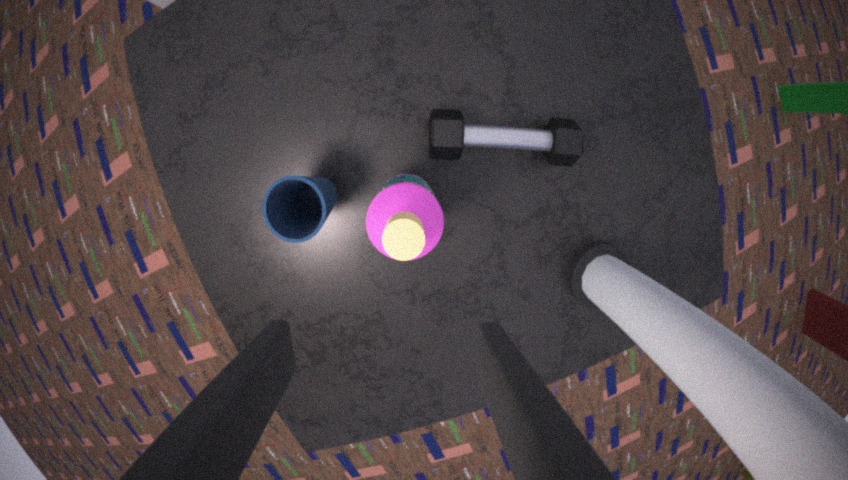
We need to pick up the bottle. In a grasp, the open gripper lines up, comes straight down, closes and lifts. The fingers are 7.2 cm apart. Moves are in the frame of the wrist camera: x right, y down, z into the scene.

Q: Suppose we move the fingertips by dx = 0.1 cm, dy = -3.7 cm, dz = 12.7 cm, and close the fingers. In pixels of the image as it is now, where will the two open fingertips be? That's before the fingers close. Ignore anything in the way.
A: (354, 246) and (453, 247)

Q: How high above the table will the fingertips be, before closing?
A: 16.3 cm

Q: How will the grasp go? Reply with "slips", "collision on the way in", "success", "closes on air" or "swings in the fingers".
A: success

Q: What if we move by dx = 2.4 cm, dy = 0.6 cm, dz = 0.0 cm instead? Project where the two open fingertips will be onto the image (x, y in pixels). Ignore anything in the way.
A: (352, 365) and (536, 361)

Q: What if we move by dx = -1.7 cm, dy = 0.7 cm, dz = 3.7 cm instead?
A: (287, 337) and (431, 341)
